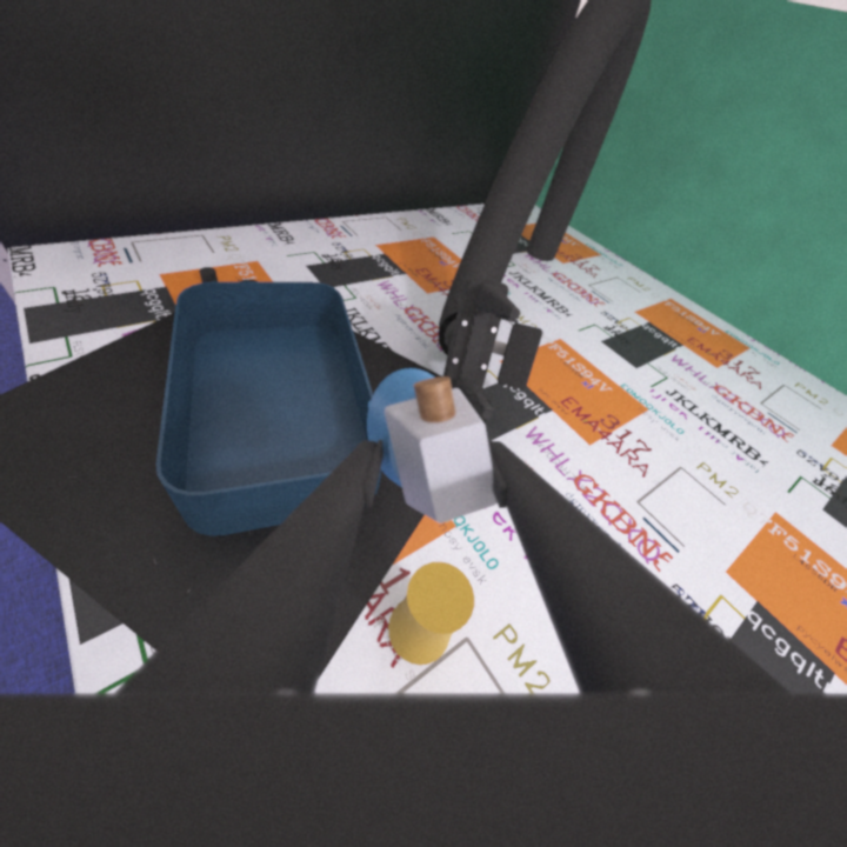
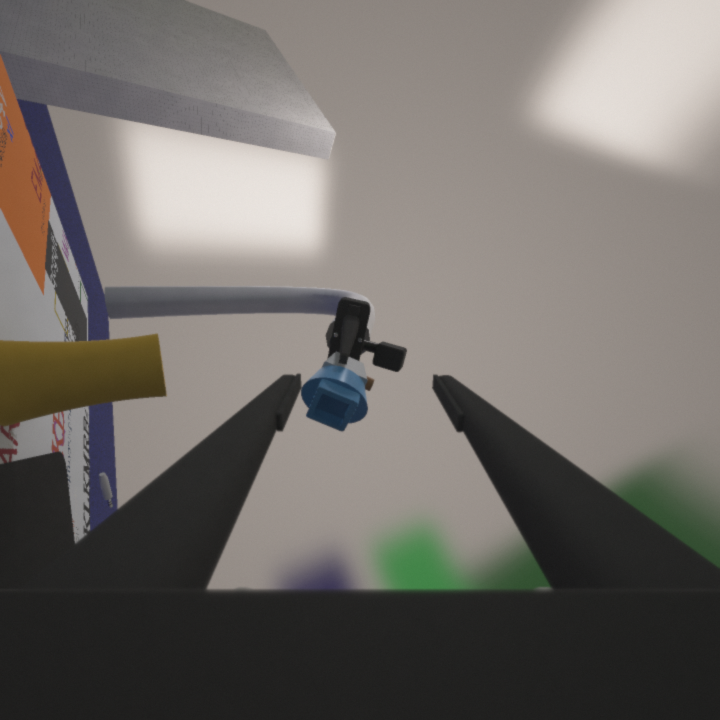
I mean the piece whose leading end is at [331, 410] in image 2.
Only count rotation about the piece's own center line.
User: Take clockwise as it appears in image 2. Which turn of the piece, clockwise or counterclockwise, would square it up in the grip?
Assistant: counterclockwise

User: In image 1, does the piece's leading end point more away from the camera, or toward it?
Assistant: away
